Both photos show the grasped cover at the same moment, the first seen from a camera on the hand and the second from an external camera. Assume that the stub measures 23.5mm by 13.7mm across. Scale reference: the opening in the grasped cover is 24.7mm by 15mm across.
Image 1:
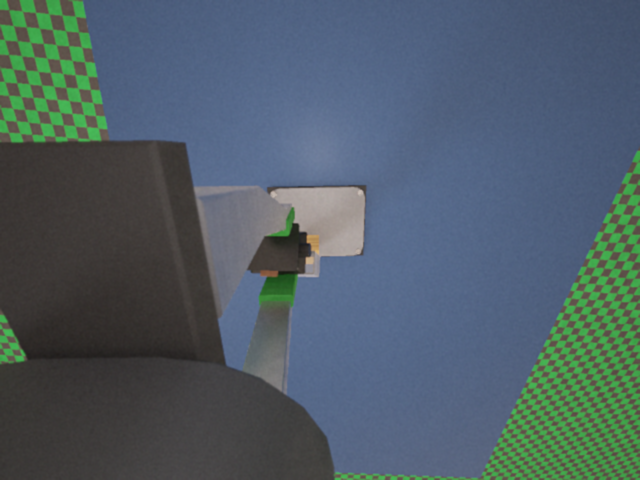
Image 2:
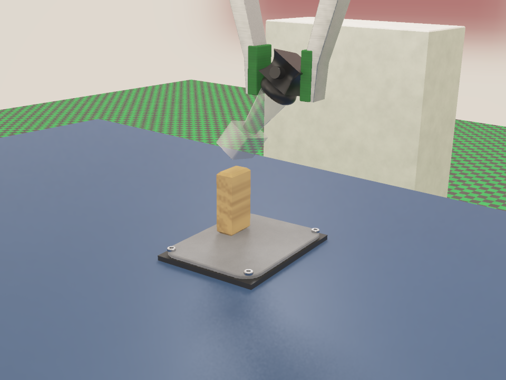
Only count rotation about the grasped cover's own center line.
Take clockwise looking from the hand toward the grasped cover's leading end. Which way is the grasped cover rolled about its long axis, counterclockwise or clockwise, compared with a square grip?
Counterclockwise

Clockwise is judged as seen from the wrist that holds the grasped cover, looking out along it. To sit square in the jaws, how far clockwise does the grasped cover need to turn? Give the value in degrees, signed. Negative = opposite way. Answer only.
+4

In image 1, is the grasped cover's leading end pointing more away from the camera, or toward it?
Away
